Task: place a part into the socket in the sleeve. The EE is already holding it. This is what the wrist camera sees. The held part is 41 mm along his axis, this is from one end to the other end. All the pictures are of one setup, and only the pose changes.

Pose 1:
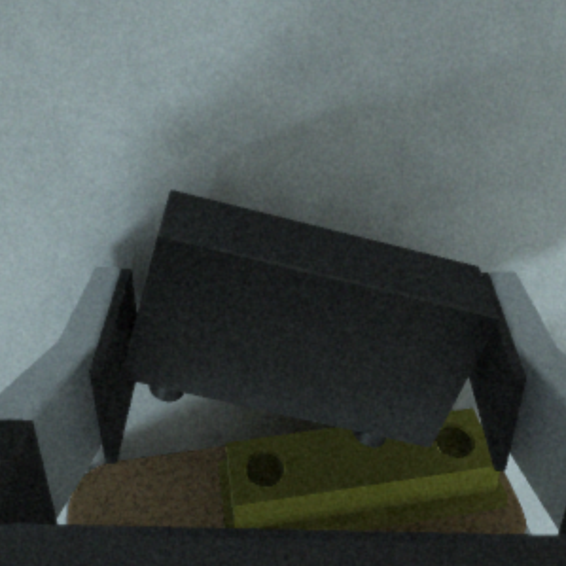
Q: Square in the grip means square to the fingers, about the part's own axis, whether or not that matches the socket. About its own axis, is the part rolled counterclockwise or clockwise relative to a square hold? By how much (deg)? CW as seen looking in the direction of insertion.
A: Counterclockwise, 0.5 degrees
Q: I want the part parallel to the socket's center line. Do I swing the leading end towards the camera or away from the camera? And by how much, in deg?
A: Away, 4.2 degrees
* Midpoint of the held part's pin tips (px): (268,412)
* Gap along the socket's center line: 17.2 mm

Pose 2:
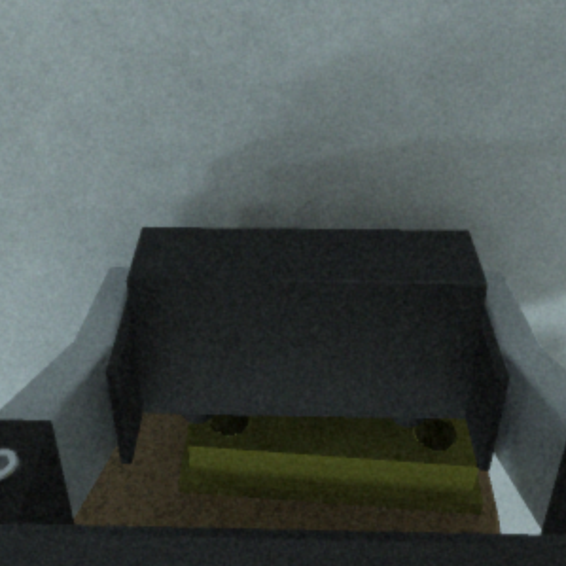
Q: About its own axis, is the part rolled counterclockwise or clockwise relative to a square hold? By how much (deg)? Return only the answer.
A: 0.0 degrees
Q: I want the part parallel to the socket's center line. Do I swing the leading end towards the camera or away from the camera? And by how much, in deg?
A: Away, 0.3 degrees
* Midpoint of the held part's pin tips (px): (302,412)
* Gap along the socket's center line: 3.8 mm

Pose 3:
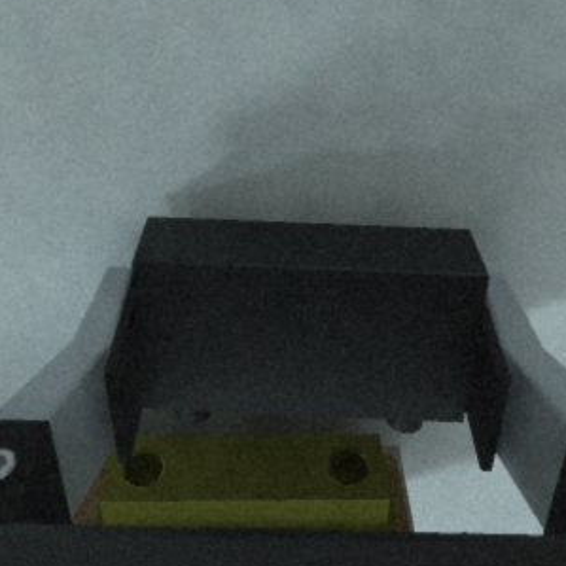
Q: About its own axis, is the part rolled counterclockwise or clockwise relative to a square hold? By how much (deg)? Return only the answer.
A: Counterclockwise, 0.1 degrees
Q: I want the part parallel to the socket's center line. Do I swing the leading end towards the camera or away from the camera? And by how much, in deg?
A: Away, 5.1 degrees
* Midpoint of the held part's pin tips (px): (298,416)
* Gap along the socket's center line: 11.9 mm

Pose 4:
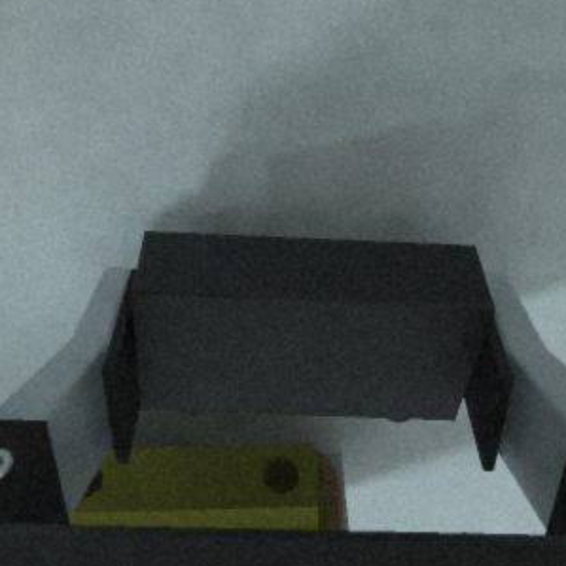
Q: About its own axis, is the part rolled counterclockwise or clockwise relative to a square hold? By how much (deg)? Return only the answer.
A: Counterclockwise, 1.4 degrees
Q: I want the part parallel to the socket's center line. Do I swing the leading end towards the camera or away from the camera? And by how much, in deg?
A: Towards, 7.6 degrees
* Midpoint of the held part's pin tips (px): (294,404)
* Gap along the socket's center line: 17.3 mm

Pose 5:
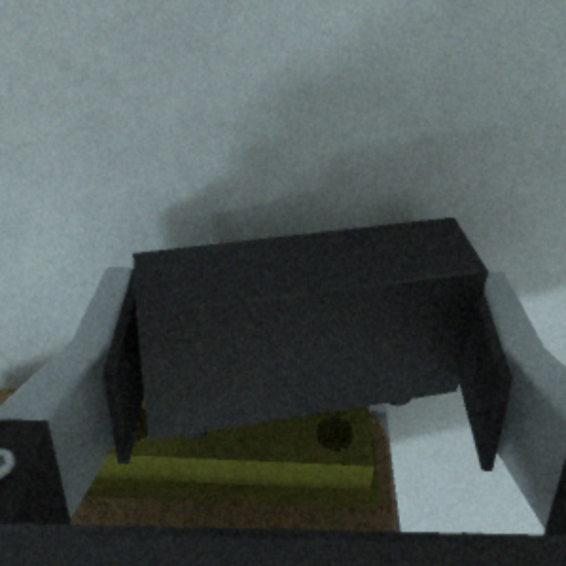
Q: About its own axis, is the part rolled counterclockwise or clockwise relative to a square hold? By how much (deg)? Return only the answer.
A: Counterclockwise, 12.9 degrees
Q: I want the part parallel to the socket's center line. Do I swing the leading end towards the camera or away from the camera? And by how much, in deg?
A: Away, 0.1 degrees
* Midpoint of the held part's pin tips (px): (297,407)
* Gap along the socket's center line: 7.7 mm
